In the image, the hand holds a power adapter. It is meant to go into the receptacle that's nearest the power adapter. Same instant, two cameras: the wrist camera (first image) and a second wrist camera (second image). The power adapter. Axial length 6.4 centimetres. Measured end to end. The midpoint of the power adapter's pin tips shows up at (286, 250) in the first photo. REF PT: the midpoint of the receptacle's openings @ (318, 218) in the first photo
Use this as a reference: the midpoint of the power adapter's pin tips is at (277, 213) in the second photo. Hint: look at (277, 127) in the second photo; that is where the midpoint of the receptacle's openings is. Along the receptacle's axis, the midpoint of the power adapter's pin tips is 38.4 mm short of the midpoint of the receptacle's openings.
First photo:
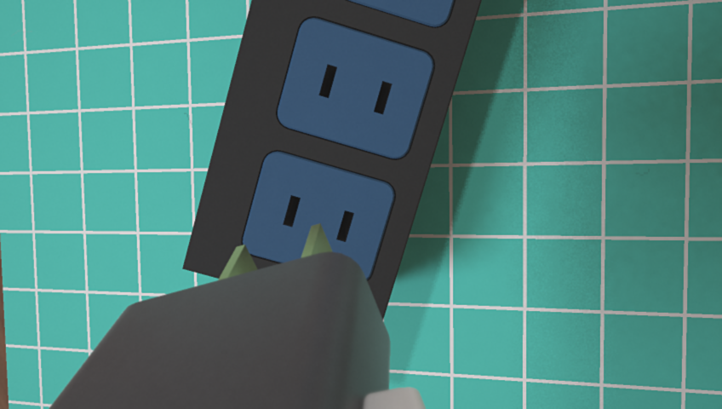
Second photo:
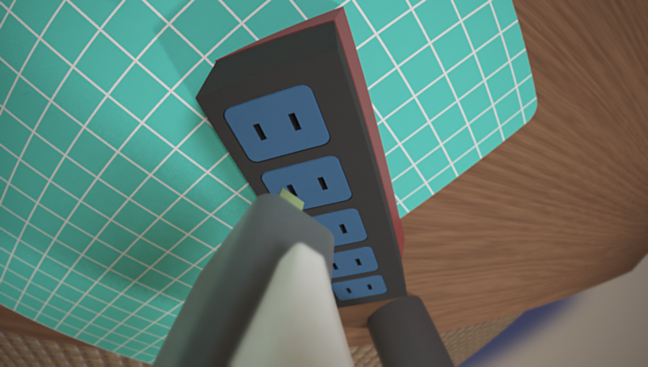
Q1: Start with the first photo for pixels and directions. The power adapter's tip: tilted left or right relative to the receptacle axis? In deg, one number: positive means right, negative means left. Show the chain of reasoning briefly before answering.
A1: Tip at (286, 250)
20 mm back along its center line: (253, 335)
If it were straight, that would be at (269, 287)
The difference has a component of 18.2 px left
At about 8.33 px/mm, that's 18.2 / 8.33 = 2.2 mm
Its back end leans asin(2.2 / 20) = 6° that way, so its tip points right
So: 6
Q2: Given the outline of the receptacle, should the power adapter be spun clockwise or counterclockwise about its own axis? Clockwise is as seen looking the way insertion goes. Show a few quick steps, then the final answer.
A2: Across its tip, its midline runs from (245, 262) to (328, 239)
Matched to the receptacle, that would run from (242, 238) to (329, 263)
So it's rolled about 35° counterclockwise
So: clockwise
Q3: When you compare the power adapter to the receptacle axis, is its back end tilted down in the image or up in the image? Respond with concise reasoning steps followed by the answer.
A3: Tip at (286, 250)
20 mm back along its center line: (253, 335)
If it were straight, that would be at (269, 287)
The difference has a component of 50.5 px down in the image
At about 7.99 px/mm, that's 50.5 / 7.99 = 6.3 mm
Its back end leans asin(6.3 / 20) = 18° that way, so its tip points up in the image
So: down
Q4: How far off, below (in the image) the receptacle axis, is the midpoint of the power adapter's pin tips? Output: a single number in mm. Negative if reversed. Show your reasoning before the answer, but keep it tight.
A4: Tip at (286, 250), receptacle at (318, 218)
Gap along the axis ≈ 38.4 mm
Pushed straight in, it lands at (303, 214)
Its miss has a component of 4.7 px up in the image
Scale that way ≈ 4.33 px/mm
Offset = 4.7 / 4.33 = 1.1 mm
So: -1.1
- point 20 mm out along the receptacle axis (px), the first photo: (314, 235)
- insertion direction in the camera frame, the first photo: [-0.04, -0.13, 0.99]
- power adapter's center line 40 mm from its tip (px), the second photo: (231, 344)
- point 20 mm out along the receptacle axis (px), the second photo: (270, 167)
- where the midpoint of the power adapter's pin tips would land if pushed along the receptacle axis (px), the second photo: (287, 124)
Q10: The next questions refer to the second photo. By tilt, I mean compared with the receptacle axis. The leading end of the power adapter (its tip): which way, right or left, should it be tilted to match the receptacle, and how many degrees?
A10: Left, 8°
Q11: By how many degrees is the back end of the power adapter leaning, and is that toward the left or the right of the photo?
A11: 8°, toward the left.
